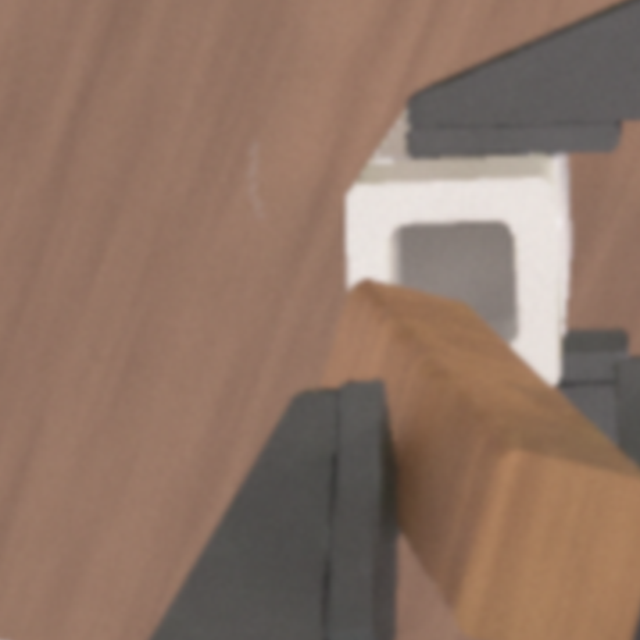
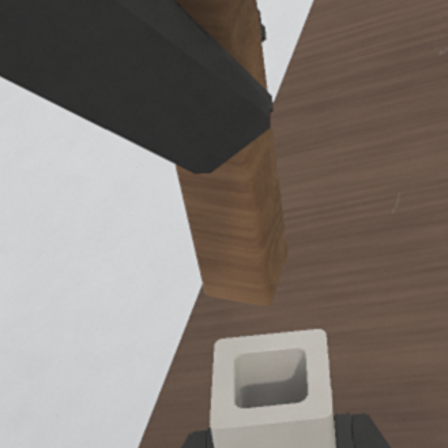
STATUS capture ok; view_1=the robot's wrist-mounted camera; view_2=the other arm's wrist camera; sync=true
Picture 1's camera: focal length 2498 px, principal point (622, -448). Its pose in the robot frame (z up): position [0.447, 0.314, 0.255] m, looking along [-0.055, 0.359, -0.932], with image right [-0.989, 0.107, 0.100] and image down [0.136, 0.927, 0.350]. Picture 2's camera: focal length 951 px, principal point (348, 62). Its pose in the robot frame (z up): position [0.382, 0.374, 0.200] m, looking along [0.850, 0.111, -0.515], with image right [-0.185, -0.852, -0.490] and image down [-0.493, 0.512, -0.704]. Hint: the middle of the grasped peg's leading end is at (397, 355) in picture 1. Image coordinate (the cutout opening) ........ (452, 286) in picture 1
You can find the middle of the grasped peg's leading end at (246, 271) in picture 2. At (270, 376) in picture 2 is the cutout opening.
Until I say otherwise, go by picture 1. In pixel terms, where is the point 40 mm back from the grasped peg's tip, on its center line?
(552, 546)
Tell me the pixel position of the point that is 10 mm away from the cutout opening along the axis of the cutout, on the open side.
(441, 319)
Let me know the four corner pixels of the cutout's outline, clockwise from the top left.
(386, 224), (513, 219), (518, 349), (390, 354)
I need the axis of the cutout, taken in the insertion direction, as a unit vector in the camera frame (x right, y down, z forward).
[0.00, 0.10, 0.99]
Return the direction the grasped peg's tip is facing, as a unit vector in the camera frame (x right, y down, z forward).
[-0.24, 0.11, 0.96]
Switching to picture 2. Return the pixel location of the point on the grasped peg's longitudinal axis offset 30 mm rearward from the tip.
(209, 58)
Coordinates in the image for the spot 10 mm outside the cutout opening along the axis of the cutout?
(261, 307)
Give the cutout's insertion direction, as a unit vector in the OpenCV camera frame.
[0.06, 0.88, 0.48]
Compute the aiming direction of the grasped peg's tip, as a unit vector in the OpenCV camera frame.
[0.03, 0.74, 0.67]
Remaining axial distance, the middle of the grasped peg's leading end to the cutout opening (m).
0.0130 m
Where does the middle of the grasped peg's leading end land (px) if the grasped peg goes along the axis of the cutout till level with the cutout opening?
(259, 361)
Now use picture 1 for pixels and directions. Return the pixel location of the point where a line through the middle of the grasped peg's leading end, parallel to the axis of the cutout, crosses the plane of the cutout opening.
(415, 309)
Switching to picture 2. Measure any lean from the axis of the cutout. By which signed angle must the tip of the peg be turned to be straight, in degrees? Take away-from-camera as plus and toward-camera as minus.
-13.9°
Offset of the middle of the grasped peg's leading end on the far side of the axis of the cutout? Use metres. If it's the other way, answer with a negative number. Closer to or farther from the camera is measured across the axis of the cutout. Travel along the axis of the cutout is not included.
0.0024
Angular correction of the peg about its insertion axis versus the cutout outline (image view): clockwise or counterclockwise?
counterclockwise
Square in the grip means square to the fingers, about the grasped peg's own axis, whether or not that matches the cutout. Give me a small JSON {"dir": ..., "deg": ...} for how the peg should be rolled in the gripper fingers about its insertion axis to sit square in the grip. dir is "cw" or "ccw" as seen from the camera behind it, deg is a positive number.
{"dir": "ccw", "deg": 20.8}
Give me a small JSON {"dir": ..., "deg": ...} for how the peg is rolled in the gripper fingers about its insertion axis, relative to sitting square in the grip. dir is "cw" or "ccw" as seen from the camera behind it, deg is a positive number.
{"dir": "cw", "deg": 20.8}
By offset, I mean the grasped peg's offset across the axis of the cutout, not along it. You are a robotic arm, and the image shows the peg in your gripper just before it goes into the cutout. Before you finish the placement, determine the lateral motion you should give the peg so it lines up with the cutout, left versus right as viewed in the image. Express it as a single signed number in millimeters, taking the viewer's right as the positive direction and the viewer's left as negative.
+1.1 mm
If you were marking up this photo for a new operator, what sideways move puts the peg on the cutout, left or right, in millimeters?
Right, 1.1 mm
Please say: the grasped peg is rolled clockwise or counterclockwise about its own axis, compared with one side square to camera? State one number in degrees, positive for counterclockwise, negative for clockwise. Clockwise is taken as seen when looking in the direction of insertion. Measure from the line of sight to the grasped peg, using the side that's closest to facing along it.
-26.0
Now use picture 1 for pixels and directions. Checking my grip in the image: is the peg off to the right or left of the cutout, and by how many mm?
Left, 2.3 mm
